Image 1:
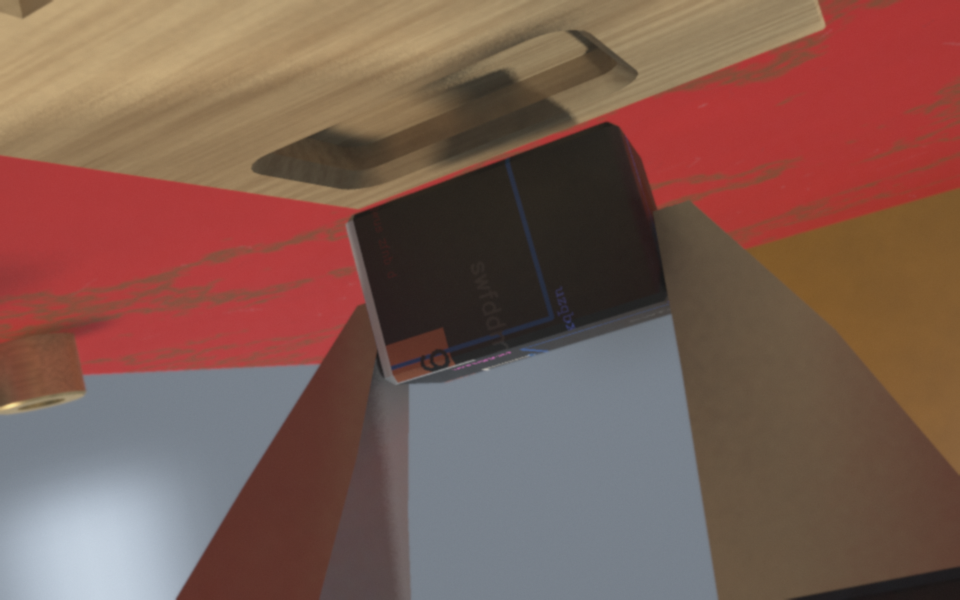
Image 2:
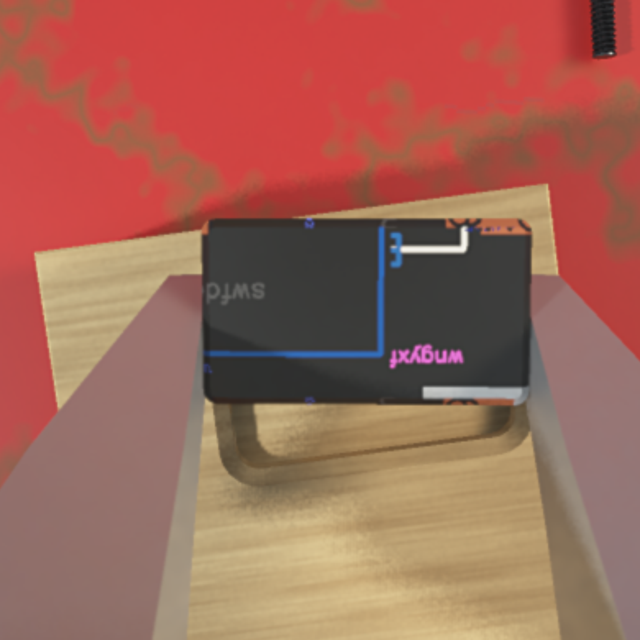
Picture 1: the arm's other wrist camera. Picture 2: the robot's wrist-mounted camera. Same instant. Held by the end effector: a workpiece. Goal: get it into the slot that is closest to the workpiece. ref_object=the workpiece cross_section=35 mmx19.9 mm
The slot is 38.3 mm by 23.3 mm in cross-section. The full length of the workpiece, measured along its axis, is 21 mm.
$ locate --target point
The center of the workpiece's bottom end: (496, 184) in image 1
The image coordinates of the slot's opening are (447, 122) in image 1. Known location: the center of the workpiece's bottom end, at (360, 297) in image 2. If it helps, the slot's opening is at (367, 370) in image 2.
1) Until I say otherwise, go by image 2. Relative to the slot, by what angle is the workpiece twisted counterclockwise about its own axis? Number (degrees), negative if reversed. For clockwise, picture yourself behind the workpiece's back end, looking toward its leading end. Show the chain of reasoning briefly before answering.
Across its leading end, its midline runs from (229, 297) to (492, 297)
Matched to the slot, that would run from (231, 314) to (491, 280)
So it's rolled about 8° clockwise
Answer: -8
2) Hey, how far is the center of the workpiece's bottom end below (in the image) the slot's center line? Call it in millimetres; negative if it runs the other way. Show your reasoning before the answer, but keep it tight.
Leading end at (360, 297), slot at (367, 370)
Gap along the axis ≈ 6.5 mm
Pushed straight in, it lands at (358, 295)
Its miss has a component of 74.5 px up in the image
Scale that way ≈ 7.51 px/mm
Offset = 74.5 / 7.51 = 9.9 mm
Answer: -9.9
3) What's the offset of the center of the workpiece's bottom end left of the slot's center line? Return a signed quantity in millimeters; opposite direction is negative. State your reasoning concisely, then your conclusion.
Leading end at (360, 297), slot at (367, 370)
Gap along the axis ≈ 6.5 mm
Pushed straight in, it lands at (358, 295)
Its miss has a component of 9.9 px left
Scale that way ≈ 7.52 px/mm
Offset = 9.9 / 7.52 = 1.3 mm
Answer: 1.3
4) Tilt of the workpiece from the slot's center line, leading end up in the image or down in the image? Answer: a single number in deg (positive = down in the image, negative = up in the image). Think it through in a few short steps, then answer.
Leading end at (360, 297)
20 mm back along its center line: (365, 312)
If it were straight, that would be at (370, 304)
The difference has a component of 7.9 px down in the image
At about 9.36 px/mm, that's 7.9 / 9.36 = 0.8 mm
Its back end leans asin(0.8 / 20) = 2° that way, so its leading end points up in the image
Answer: -2
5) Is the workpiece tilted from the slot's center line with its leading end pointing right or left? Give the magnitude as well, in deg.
right, 1 deg
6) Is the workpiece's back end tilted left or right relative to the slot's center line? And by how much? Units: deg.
left, 1 deg
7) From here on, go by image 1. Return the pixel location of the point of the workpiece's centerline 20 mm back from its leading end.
(539, 336)
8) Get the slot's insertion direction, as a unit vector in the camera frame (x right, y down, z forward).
[-0.26, -0.96, 0.11]
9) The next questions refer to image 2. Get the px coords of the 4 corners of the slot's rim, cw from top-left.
(213, 302), (500, 264), (521, 436), (237, 474)
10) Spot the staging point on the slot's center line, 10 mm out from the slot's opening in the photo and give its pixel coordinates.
(372, 378)
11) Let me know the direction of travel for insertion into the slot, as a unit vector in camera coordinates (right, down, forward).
[-0.01, -0.07, 1.00]
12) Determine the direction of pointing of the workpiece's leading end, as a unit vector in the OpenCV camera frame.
[0.02, -0.11, 0.99]
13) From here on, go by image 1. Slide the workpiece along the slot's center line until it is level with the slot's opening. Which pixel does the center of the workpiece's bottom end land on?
(482, 135)
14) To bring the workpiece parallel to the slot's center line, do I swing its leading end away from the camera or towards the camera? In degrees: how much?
towards, 3 deg
